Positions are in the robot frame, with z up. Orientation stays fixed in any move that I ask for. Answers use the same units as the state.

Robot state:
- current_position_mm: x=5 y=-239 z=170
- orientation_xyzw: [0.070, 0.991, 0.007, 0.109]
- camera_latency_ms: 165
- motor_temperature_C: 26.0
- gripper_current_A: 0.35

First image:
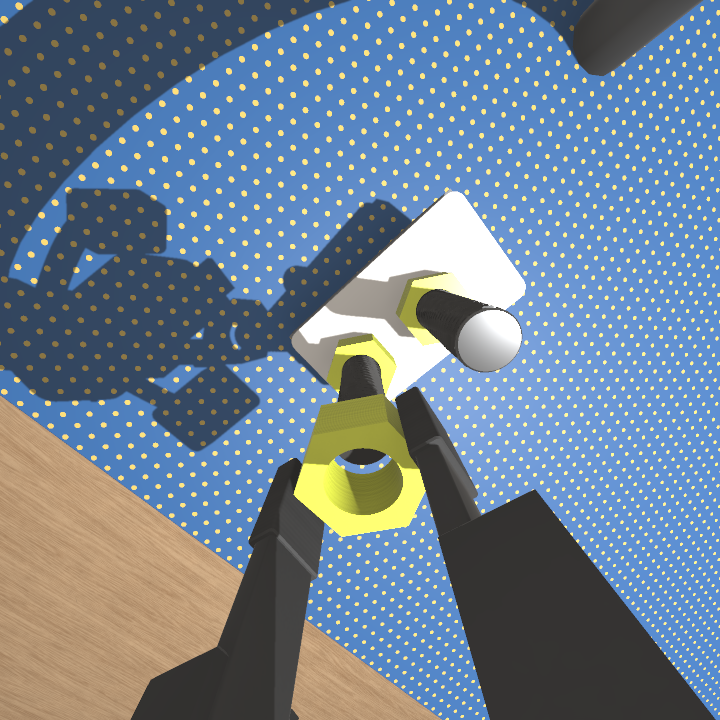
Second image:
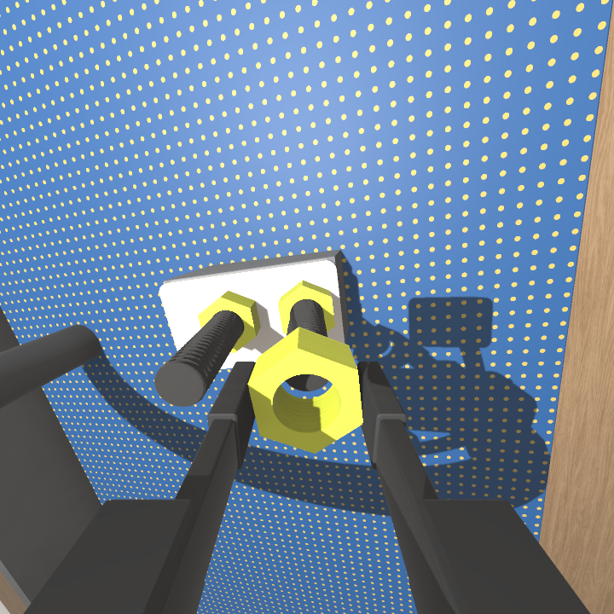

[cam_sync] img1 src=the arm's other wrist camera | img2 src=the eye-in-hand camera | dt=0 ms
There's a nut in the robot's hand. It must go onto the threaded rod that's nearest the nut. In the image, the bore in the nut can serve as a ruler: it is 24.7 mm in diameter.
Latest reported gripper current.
0.35 A

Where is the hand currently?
x=5 y=-239 z=170

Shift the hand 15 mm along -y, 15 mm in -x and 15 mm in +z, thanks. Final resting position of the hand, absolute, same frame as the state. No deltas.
x=-10 y=-254 z=185
